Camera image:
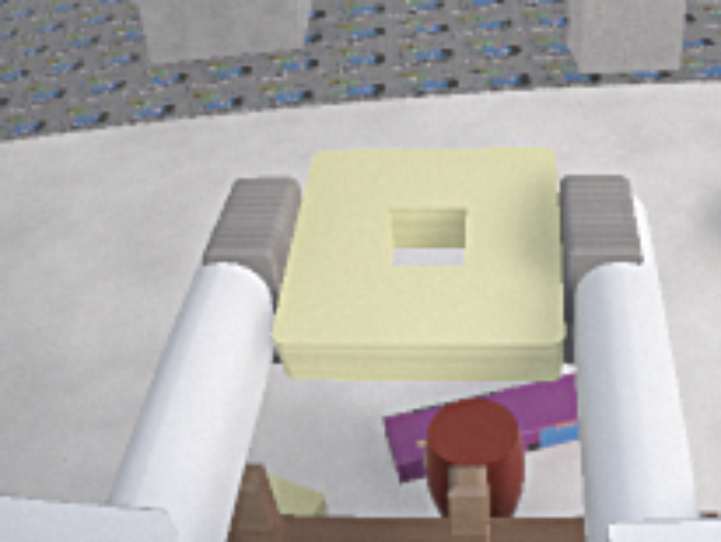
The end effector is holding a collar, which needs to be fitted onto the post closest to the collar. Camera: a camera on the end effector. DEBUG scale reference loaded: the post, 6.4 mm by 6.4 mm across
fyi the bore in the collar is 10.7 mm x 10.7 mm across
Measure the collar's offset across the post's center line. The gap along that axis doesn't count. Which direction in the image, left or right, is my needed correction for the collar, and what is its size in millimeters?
Right, 4 mm
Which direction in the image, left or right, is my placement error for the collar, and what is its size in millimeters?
Left, 4 mm
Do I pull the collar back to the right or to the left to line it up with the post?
right
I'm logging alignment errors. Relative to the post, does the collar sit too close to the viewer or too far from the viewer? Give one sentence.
It sits too far from the viewer.
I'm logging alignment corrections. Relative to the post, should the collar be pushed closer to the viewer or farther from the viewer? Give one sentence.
It should be pushed closer to the viewer.
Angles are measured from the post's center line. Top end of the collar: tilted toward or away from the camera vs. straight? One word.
toward
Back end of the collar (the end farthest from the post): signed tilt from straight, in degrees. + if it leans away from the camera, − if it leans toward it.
-9°
